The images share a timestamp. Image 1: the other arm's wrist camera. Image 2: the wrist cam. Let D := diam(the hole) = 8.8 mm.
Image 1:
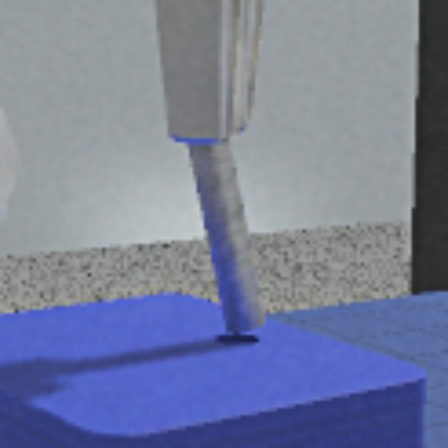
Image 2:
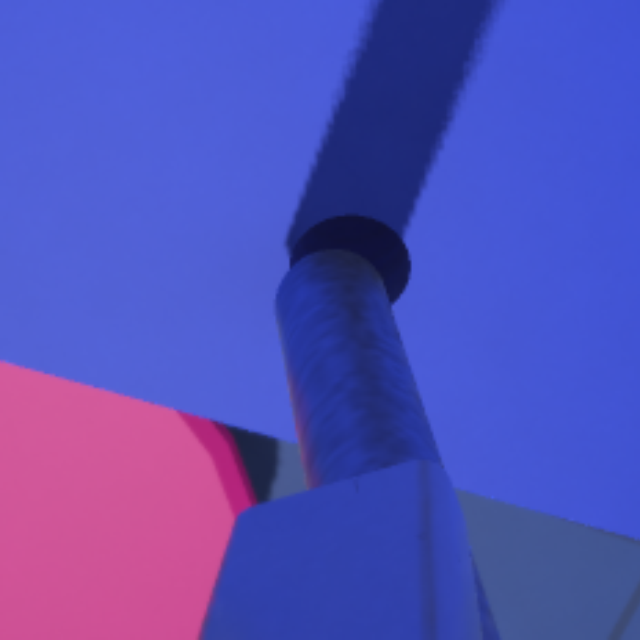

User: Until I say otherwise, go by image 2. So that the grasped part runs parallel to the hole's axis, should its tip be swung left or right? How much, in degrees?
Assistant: Right, 6.9 degrees
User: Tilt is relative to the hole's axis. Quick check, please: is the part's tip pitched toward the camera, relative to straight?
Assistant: No
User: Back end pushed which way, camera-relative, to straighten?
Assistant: Away from the camera.
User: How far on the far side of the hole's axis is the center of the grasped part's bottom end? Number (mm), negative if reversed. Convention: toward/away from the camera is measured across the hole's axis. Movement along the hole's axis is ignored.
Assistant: 0.8
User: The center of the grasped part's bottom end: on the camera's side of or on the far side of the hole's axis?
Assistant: Far side
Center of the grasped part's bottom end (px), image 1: [245, 324]
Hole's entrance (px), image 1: [236, 339]
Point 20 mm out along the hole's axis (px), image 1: [239, 233]
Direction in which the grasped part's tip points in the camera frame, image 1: [0.20, 0.97, 0.17]
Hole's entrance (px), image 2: [350, 267]
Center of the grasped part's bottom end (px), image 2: [330, 304]
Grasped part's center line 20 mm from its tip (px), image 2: [369, 457]
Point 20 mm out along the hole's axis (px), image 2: [351, 475]
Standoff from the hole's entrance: 2.8 mm
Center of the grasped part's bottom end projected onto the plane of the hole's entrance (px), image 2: [330, 278]
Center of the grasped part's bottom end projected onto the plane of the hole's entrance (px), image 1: [245, 339]
